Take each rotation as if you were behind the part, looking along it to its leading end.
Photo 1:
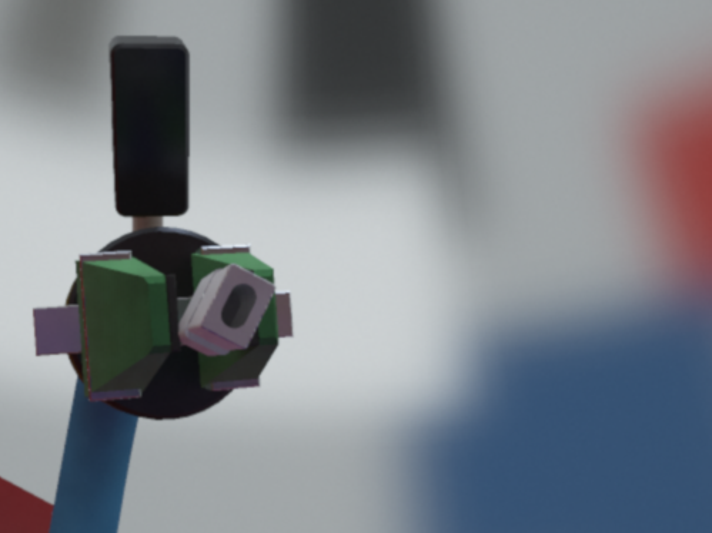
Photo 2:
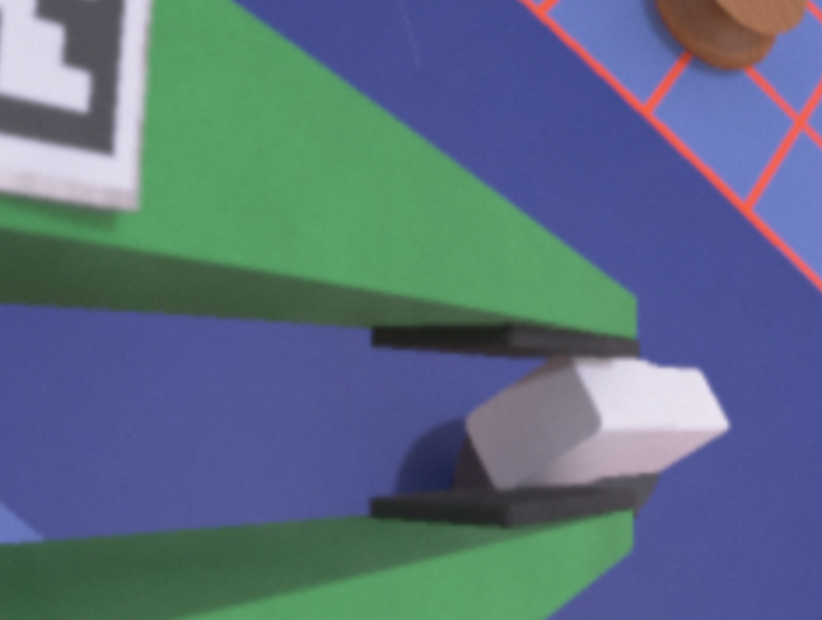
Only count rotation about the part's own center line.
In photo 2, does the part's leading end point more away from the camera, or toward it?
Away

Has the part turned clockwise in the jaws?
No

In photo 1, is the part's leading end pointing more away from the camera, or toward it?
Toward

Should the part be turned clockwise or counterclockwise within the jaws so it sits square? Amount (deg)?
Clockwise, 31°
